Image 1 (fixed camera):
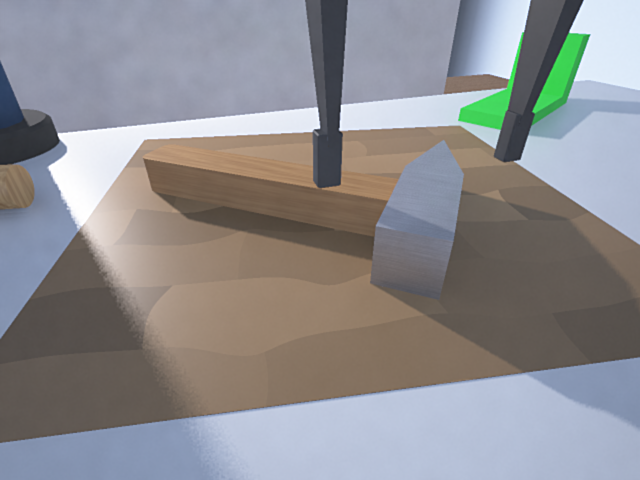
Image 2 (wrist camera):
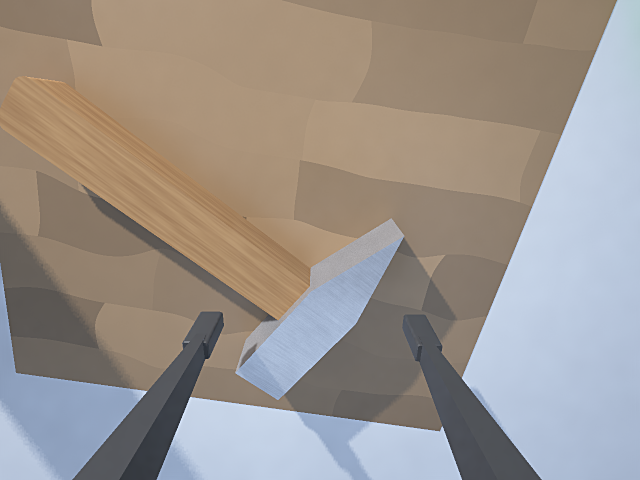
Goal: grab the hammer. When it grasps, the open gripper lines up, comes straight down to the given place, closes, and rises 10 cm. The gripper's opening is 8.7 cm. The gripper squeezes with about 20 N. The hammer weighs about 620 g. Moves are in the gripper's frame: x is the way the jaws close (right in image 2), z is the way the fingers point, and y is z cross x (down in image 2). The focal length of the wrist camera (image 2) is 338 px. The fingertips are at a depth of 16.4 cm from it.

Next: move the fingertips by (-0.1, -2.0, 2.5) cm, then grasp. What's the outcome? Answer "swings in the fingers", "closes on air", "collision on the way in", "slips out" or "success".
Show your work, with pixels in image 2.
Open fingertips: (231, 261) and (394, 264)
Their height above the table: 0.8 cm
Way in: a finger hits the hammer at (202, 266).
Answer: collision on the way in
